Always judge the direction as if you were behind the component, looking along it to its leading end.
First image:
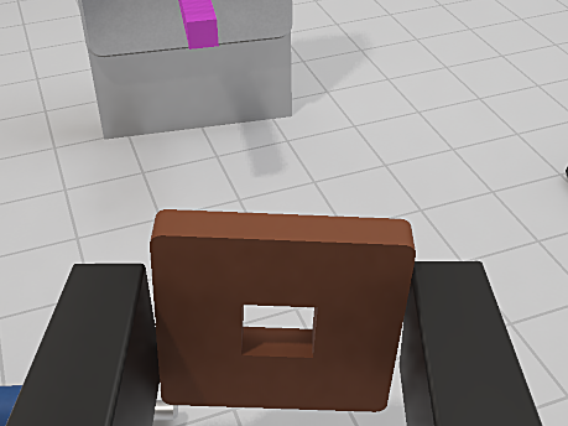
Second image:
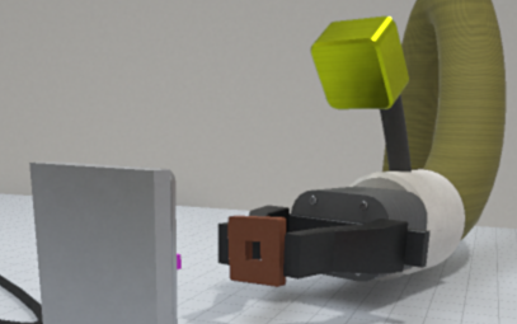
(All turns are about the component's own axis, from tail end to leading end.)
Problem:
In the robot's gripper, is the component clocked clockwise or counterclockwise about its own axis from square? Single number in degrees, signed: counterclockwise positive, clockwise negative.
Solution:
-4
